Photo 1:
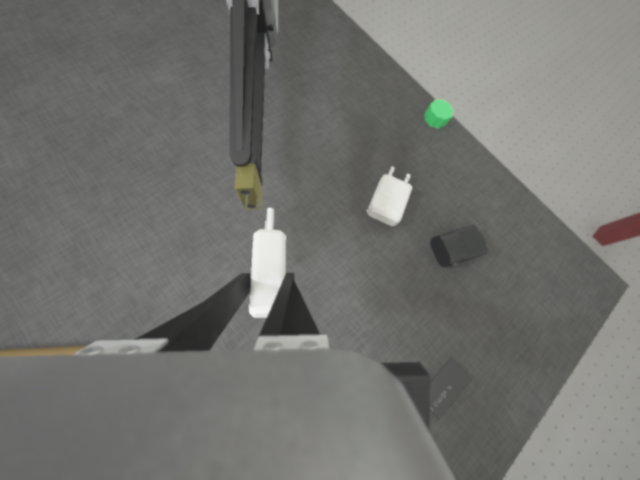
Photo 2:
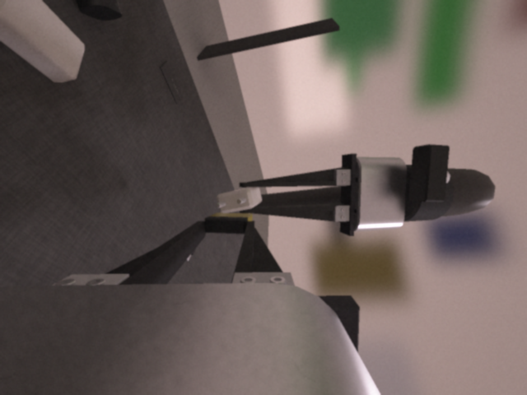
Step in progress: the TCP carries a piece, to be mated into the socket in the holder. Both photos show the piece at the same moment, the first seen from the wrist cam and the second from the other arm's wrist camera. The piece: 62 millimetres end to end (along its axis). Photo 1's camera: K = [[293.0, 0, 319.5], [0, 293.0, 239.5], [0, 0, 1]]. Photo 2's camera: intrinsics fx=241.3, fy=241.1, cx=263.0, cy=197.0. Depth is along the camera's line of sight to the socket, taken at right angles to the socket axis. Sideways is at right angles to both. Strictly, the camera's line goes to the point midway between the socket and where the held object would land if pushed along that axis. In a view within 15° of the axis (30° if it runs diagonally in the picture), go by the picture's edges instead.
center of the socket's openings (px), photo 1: (249, 199)
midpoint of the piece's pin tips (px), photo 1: (269, 215)
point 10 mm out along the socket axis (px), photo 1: (248, 214)
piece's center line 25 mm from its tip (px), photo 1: (268, 252)
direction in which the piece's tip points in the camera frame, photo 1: [-0.02, -0.94, 0.33]
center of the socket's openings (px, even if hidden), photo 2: (234, 219)
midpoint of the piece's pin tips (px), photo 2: (228, 203)
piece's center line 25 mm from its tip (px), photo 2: (236, 200)
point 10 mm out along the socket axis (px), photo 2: (237, 217)
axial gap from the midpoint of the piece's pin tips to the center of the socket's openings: 7 mm
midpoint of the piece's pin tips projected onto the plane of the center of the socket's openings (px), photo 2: (225, 204)
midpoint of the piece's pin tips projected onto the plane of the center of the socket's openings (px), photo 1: (269, 204)
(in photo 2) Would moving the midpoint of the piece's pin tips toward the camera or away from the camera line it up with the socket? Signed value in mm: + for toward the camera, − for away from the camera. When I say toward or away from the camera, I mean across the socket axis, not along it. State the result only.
+1
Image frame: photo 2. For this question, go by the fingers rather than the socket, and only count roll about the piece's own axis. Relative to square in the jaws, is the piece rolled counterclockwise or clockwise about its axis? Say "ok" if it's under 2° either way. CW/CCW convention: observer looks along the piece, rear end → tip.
clockwise
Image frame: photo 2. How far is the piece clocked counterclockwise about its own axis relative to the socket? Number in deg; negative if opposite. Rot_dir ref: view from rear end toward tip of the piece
-12
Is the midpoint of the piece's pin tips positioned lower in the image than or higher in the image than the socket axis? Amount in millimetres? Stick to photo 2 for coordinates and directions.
14 mm higher
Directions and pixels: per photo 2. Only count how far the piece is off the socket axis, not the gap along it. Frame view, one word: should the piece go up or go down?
down
